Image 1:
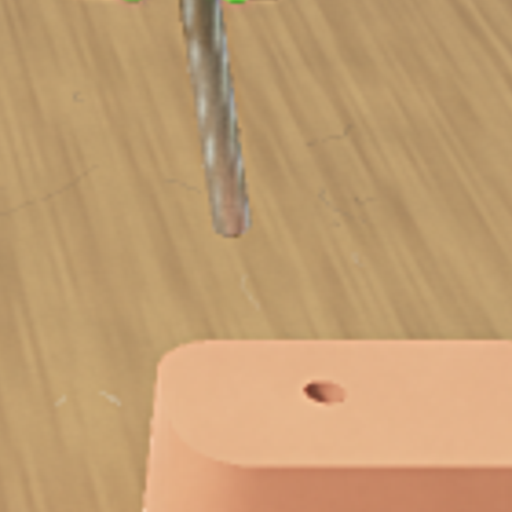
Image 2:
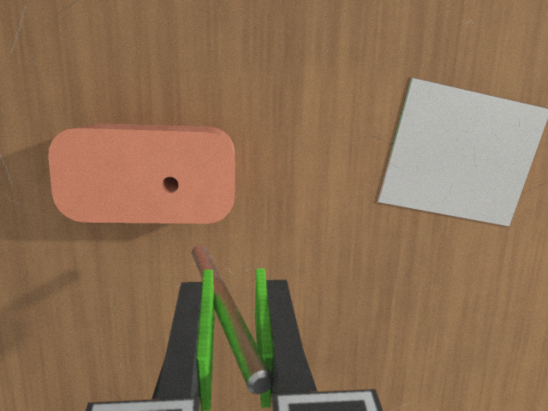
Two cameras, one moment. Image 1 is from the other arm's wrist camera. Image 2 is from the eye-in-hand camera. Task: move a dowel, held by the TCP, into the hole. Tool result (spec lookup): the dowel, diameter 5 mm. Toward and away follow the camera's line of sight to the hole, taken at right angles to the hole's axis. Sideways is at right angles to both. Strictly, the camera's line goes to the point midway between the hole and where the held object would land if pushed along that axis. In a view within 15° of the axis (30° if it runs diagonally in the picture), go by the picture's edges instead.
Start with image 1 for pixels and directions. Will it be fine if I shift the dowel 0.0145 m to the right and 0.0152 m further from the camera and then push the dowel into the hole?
No. That move goes the wrong way. Swing the dowel's back end 14.0° to the right, pivoting on its tip. Move the dowel 0.0145 m to the right and 0.0152 m nearer to the camera. Then guide it straight in.
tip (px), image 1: (233, 231)
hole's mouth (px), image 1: (325, 392)
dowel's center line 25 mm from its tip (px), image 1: (205, 41)
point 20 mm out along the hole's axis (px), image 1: (348, 246)
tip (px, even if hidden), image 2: (199, 251)
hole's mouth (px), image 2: (170, 184)
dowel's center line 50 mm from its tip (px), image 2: (240, 339)
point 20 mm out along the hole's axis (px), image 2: (160, 198)
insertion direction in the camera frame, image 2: [-0.08, -0.27, 0.96]
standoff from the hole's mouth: 0.0126 m
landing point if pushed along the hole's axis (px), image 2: (201, 238)
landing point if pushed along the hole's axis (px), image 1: (222, 319)
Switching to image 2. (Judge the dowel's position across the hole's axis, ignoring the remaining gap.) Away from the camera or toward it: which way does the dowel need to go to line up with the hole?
toward
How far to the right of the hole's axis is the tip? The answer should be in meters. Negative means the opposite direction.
0.0161
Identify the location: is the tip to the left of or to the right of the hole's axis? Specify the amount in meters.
right, 0.0161 m
